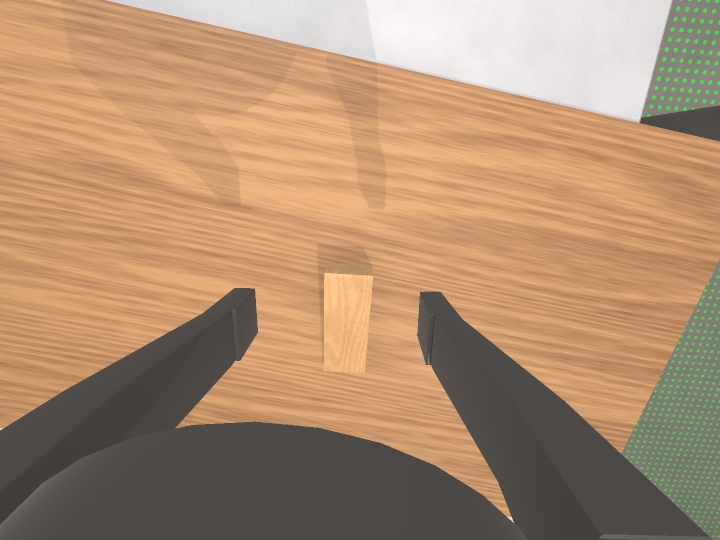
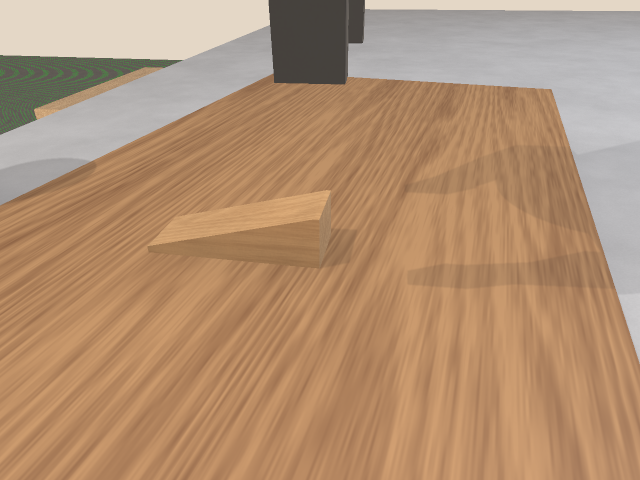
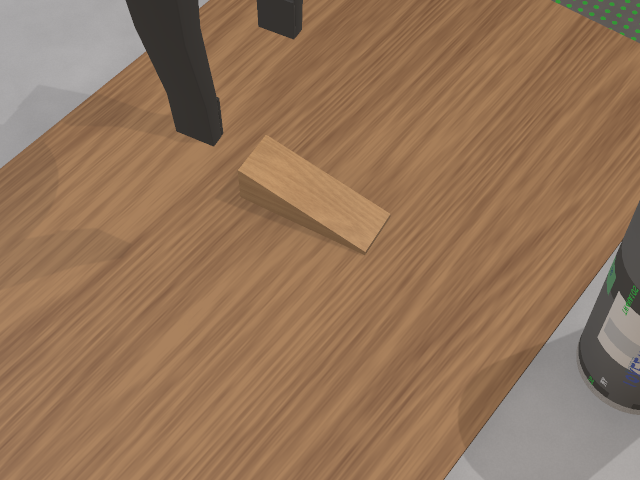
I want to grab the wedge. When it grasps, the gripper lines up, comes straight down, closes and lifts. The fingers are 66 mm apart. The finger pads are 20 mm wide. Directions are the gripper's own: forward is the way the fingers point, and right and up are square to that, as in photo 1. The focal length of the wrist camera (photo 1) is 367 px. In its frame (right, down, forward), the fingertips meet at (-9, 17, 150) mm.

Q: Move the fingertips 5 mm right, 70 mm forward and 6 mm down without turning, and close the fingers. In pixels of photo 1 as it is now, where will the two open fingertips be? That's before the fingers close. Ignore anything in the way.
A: (299, 274) and (410, 276)

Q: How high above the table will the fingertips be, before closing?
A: 7 mm

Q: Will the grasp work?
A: Yes
